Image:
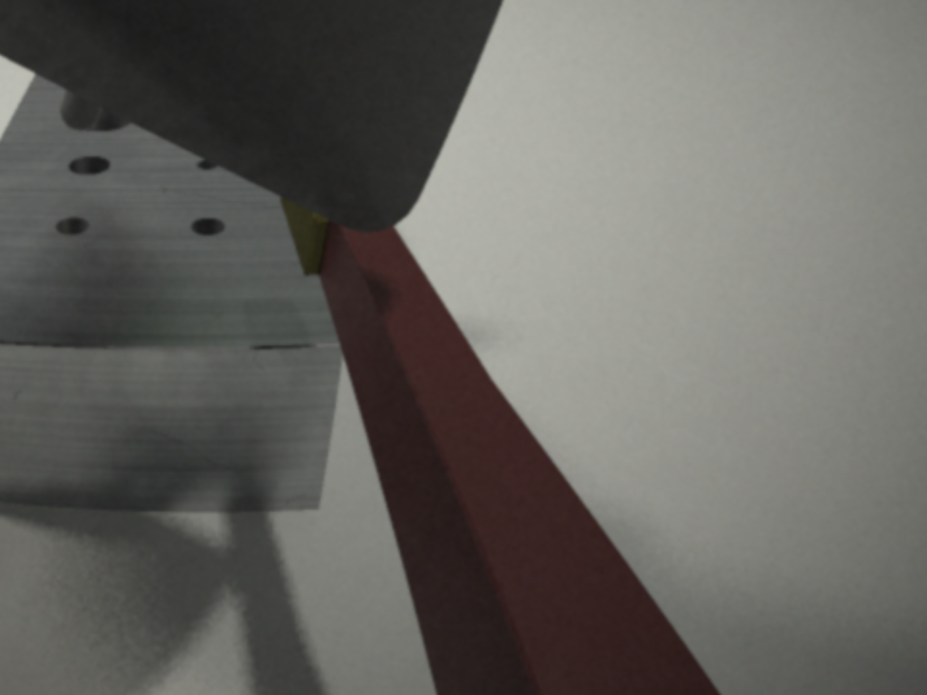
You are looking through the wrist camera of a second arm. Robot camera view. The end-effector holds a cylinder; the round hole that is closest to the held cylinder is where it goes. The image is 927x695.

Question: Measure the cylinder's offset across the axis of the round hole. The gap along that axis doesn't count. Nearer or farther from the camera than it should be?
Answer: nearer

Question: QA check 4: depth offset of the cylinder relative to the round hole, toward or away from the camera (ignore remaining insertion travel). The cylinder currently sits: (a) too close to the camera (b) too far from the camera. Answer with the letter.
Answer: a

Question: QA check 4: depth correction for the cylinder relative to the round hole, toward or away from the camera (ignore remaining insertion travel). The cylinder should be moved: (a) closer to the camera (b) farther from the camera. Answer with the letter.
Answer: b

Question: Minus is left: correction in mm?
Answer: 2.3 mm

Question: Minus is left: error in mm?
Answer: -2.3 mm

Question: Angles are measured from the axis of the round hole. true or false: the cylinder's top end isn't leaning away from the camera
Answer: false

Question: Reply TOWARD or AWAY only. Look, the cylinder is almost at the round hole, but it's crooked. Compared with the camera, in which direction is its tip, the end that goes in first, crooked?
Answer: TOWARD

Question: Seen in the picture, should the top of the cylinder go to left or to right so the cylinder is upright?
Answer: left

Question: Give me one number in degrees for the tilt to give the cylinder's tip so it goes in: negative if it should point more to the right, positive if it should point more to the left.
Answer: -20.9°

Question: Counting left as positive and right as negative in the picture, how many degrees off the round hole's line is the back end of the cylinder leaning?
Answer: -20.9°
